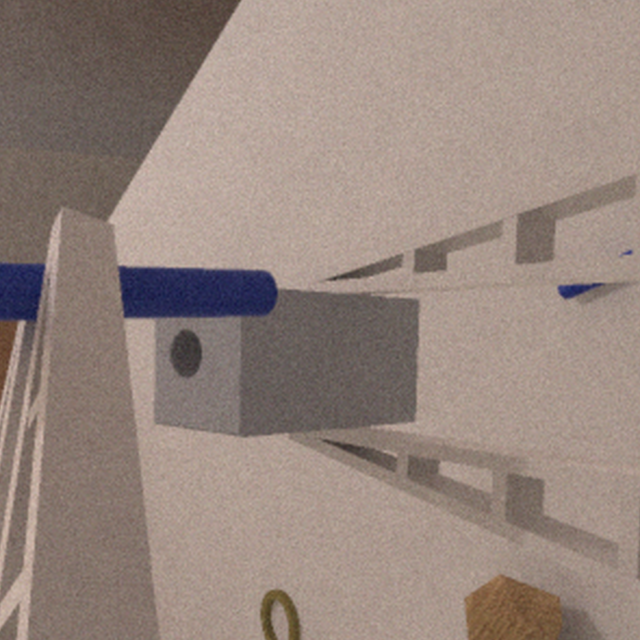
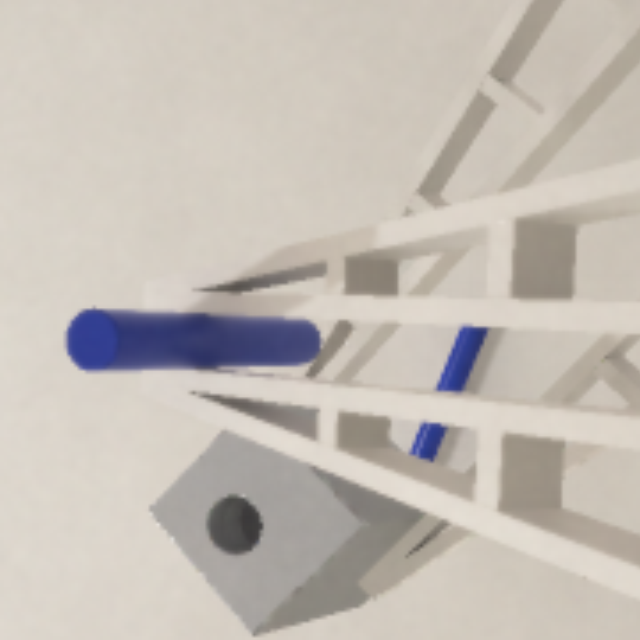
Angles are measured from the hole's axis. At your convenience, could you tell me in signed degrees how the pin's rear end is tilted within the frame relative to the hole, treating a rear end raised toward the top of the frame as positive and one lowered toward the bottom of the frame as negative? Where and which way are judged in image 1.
-3°
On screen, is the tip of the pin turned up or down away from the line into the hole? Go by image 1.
up
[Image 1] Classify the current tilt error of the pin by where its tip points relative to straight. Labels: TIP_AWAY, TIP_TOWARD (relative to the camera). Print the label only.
TIP_TOWARD
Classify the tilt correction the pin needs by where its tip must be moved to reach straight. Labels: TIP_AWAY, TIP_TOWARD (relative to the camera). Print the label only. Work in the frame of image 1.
TIP_AWAY
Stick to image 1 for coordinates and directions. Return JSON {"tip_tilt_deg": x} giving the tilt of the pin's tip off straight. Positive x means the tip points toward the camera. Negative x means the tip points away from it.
{"tip_tilt_deg": 3}
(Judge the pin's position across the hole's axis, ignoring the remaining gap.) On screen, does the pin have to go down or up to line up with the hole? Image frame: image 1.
Down
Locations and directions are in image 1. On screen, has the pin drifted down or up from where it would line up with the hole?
Up
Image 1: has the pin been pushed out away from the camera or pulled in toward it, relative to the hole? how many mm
pulled in toward the camera, 26 mm
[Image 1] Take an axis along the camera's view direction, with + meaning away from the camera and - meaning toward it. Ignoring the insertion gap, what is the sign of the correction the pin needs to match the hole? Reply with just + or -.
+
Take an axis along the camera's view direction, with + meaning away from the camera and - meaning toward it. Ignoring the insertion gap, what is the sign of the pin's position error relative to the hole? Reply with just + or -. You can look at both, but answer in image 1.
-
